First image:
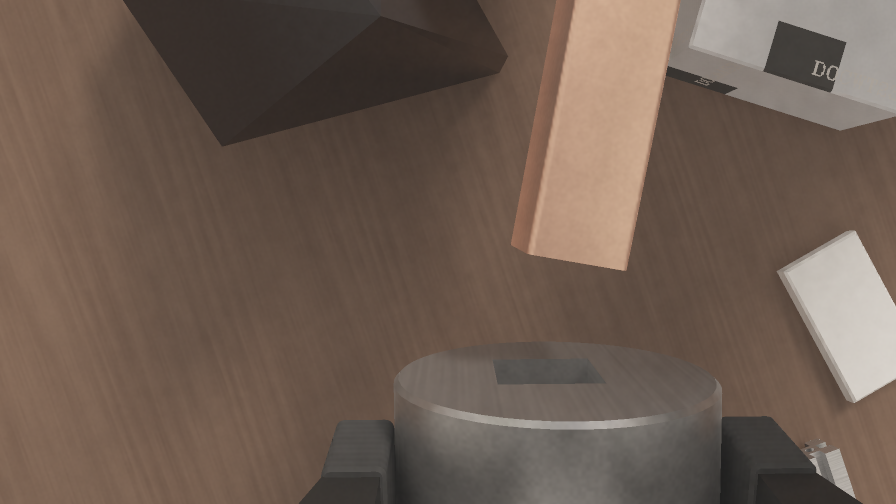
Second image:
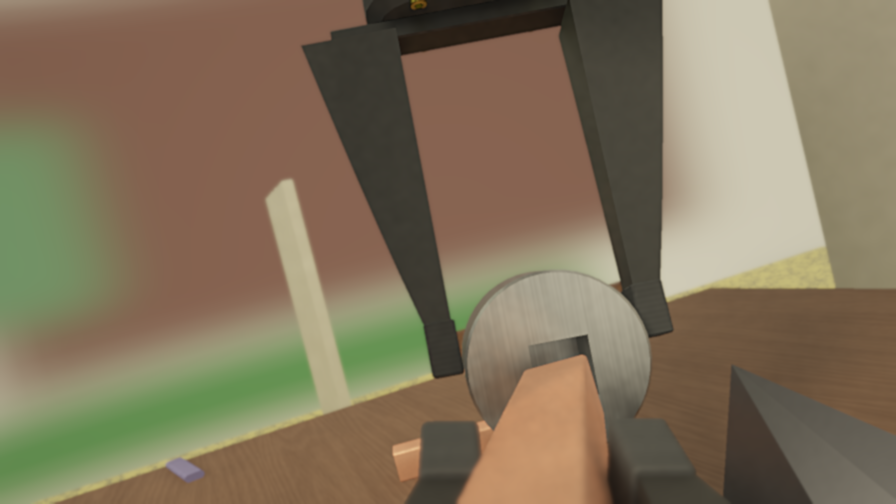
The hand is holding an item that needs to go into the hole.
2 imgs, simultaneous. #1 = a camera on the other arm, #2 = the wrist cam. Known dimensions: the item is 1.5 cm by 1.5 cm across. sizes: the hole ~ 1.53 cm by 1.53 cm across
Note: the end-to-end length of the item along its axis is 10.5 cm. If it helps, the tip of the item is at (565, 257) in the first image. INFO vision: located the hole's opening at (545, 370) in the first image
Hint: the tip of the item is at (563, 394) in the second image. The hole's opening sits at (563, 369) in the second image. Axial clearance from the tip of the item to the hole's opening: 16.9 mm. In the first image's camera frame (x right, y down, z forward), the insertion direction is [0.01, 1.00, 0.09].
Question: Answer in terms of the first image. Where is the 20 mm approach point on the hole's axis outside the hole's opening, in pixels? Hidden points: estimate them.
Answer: (545, 238)
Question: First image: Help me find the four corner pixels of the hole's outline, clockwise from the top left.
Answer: (492, 359), (587, 358), (606, 383), (497, 384)
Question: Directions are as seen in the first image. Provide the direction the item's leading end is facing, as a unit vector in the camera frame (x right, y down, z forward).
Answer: [-0.18, 0.98, 0.09]
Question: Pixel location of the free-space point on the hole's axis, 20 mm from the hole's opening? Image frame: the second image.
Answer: (577, 380)
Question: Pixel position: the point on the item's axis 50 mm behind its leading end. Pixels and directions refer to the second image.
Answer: (554, 451)
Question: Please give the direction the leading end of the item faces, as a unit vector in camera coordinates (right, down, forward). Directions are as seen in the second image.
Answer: [0.18, 0.00, 0.98]
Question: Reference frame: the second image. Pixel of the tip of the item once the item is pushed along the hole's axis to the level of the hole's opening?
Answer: (552, 384)
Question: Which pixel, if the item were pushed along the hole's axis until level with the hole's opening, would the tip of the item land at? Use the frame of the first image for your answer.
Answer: (565, 365)
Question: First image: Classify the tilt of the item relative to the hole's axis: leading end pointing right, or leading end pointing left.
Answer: Left
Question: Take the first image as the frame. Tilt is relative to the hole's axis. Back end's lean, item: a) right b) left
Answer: a
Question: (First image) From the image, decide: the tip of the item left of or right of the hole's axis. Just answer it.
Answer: Right
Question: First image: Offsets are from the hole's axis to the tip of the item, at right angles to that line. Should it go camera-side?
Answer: Yes.
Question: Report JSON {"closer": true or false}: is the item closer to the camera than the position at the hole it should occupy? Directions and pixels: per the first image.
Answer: {"closer": false}
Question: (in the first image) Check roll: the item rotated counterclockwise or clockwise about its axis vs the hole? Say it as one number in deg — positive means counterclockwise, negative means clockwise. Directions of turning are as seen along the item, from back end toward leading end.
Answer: 6
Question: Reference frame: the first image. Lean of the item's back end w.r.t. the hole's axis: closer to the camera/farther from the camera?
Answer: Farther
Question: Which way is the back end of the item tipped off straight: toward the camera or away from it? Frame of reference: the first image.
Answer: The back end is tipped away from the camera.
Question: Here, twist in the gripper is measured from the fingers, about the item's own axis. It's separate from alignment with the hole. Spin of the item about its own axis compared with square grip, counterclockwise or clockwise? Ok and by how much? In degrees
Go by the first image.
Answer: Counterclockwise, 16 degrees
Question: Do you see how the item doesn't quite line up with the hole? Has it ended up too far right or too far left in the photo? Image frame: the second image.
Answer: It's ended up too far left.
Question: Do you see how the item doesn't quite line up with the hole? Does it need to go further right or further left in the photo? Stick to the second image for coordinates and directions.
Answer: It needs to go further right.
